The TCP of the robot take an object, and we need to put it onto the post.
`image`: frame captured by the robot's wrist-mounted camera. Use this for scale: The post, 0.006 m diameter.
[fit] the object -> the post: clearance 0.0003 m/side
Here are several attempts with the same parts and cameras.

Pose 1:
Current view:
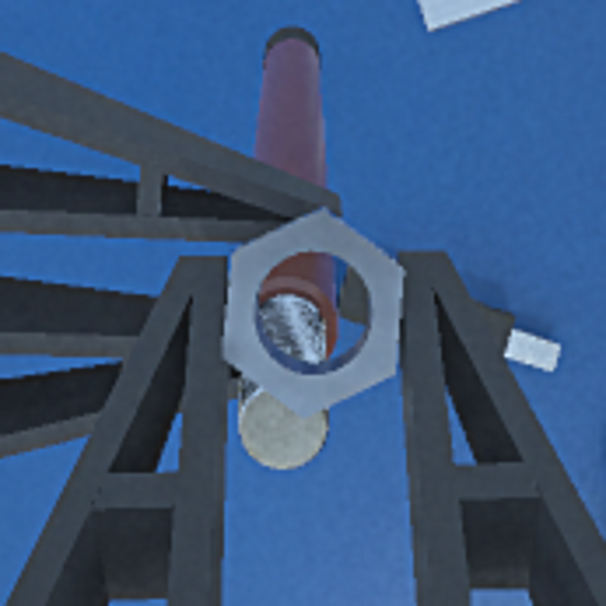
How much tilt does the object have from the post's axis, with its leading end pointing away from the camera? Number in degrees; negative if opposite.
15

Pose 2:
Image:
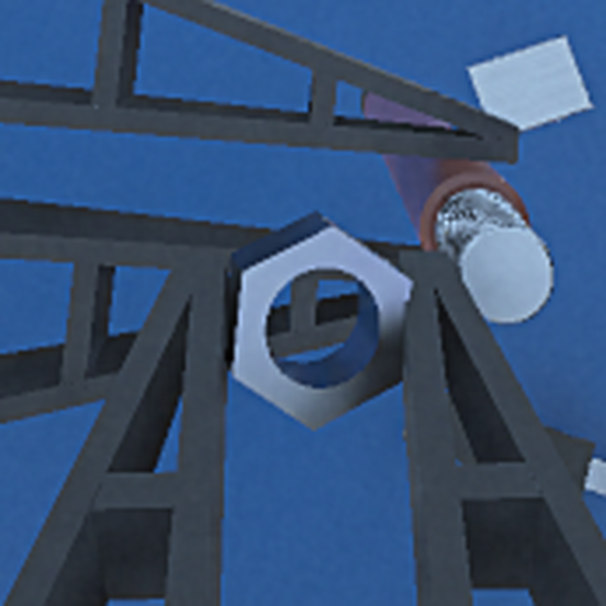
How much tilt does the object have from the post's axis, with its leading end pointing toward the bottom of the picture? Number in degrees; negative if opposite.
-1

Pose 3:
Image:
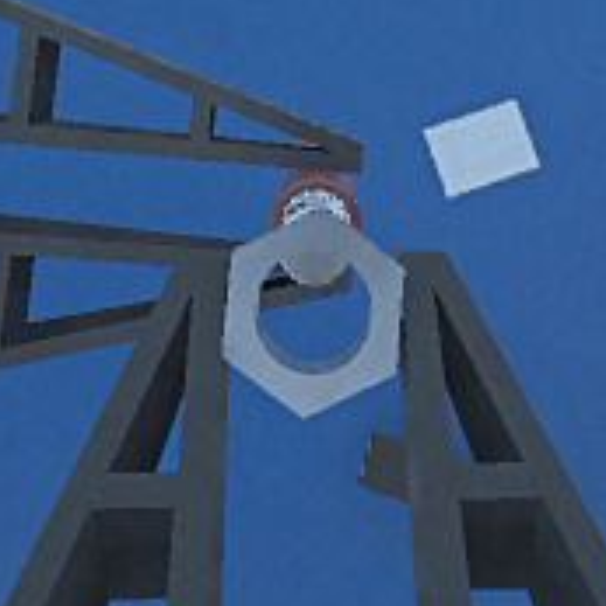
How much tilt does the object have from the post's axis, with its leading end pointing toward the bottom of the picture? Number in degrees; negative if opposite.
4

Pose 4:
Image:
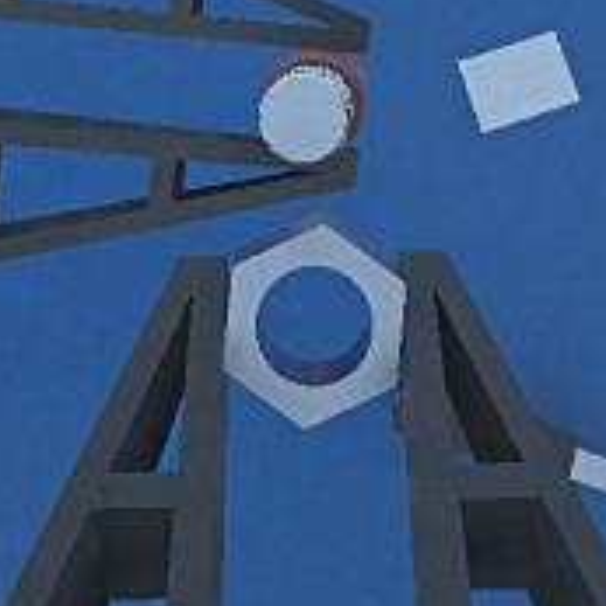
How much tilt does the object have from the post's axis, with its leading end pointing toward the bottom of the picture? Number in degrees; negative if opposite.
-2

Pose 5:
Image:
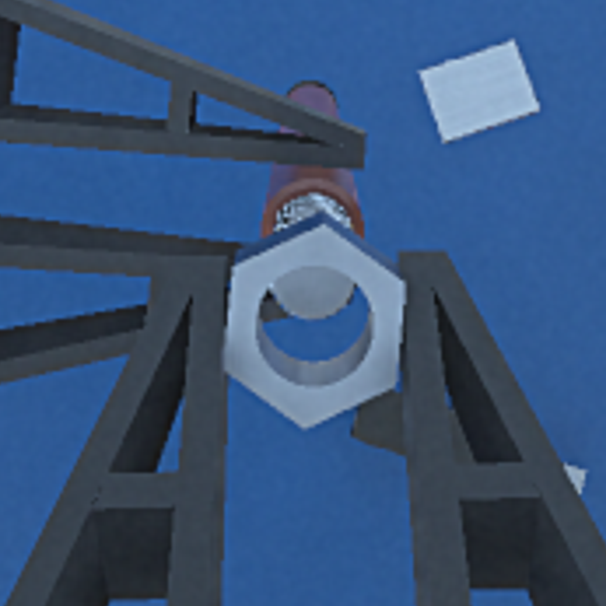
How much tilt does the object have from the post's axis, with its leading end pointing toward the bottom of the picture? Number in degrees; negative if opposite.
0

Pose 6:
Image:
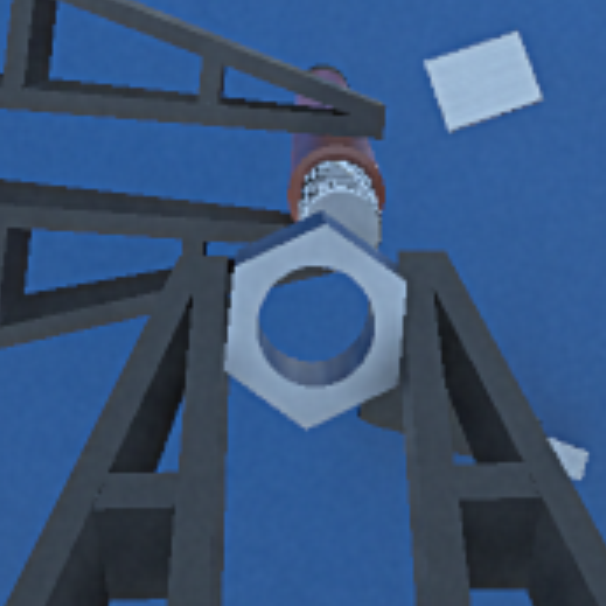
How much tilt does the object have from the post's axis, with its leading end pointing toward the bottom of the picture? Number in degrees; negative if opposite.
0

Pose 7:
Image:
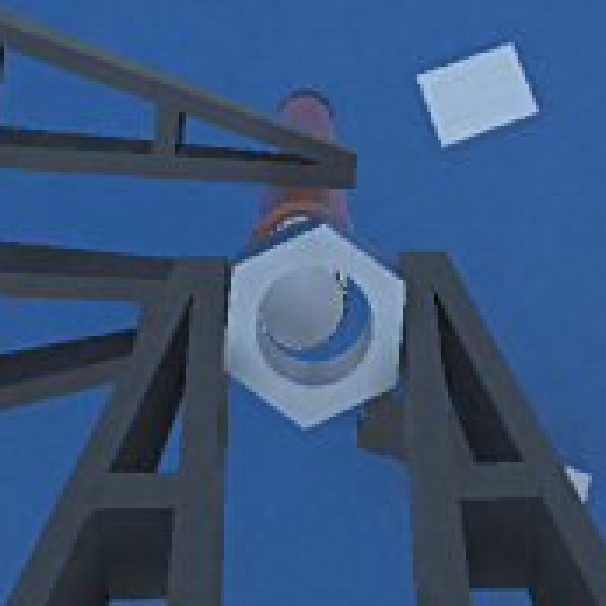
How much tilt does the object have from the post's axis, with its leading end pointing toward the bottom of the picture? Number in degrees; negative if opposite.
0
